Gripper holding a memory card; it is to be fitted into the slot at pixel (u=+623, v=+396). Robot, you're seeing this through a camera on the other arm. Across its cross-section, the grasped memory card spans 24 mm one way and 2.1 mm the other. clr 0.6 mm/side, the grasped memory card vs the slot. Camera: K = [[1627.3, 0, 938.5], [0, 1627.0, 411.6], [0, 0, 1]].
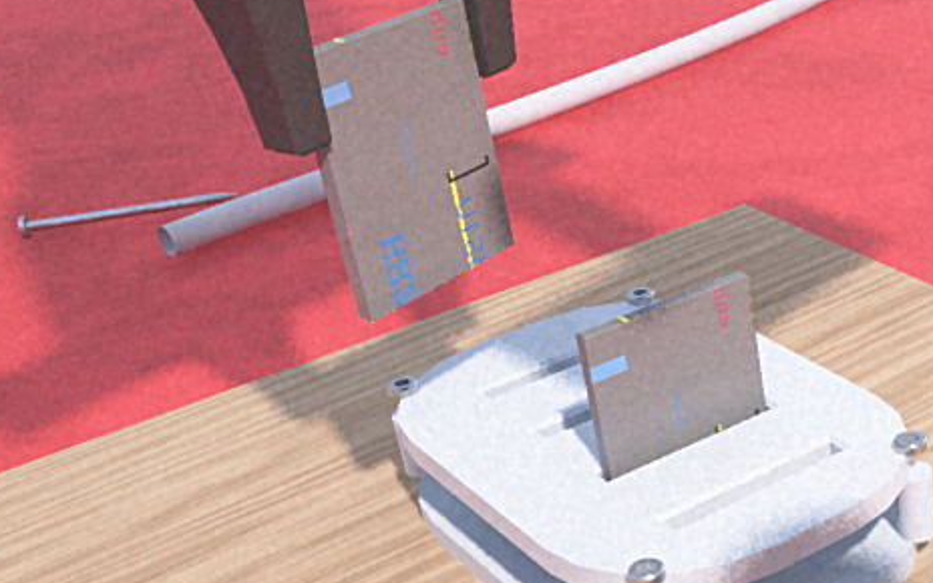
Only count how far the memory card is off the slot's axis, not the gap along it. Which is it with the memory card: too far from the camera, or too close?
Too close to the camera, 6.6 mm.
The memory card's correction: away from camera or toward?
Away from the camera.
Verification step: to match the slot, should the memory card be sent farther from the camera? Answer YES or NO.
YES
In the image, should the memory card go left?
No
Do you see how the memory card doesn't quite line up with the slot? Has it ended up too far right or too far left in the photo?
It's ended up too far left.
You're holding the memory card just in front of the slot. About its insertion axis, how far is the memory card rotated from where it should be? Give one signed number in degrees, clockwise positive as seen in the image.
-19°
